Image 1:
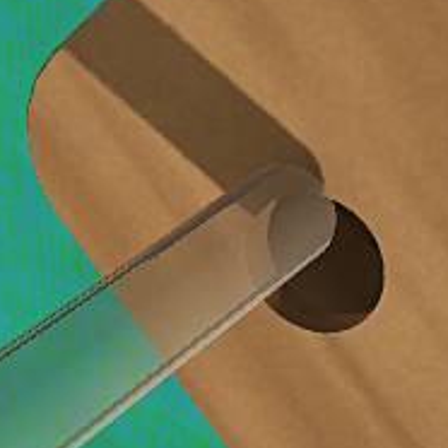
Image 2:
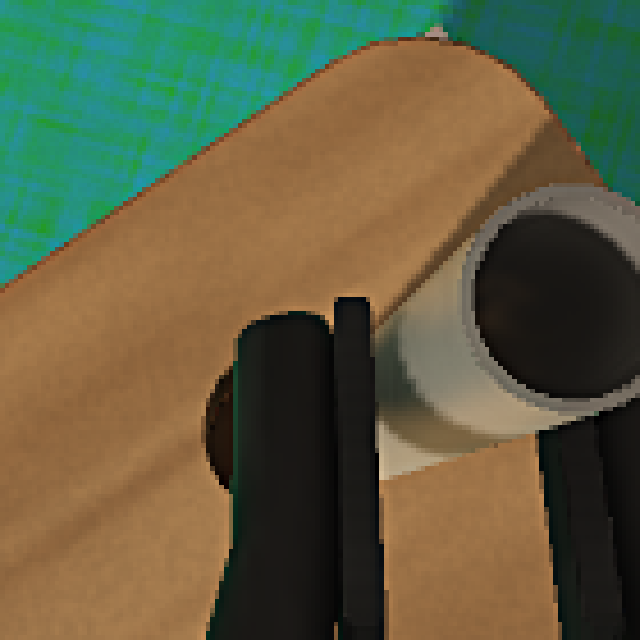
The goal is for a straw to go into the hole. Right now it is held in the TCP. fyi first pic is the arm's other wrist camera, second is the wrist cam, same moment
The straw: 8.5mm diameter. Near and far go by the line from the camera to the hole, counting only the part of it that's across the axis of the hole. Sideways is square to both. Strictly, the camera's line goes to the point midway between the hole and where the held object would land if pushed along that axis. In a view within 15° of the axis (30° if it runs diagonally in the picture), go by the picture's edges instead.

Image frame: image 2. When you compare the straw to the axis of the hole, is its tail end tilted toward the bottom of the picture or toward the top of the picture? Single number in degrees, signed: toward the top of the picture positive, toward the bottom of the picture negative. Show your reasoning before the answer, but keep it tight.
Leading end at [373, 419]
50 mm back along its center line: [445, 376]
If it were straight, that would be at [404, 351]
The difference has a component of 24.6 px toward the bottom of the picture
At about 18.86 px/mm, that's 24.6 / 18.86 = 1.3 mm
Its tail end leans asin(1.3 / 50) = 1° that way, so its leading end points toward the top of the picture
Final answer: -1
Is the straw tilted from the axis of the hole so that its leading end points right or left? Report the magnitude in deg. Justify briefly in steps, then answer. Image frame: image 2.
Leading end at [373, 419]
50 mm back along its center line: [445, 376]
If it were straight, that would be at [404, 351]
The difference has a component of 40.5 px right
At about 18.92 px/mm, that's 40.5 / 18.92 = 2.1 mm
Its tail end leans asin(2.1 / 50) = 2° that way, so its leading end points left
Final answer: left, 2°
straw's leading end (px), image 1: [287, 213]
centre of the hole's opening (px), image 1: [313, 264]
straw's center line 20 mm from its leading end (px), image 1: [161, 306]
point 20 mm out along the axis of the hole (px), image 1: [190, 369]
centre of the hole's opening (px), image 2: [292, 430]
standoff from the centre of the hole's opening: 2.6 mm
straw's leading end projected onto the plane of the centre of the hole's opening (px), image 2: [371, 422]
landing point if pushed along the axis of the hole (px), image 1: [302, 201]
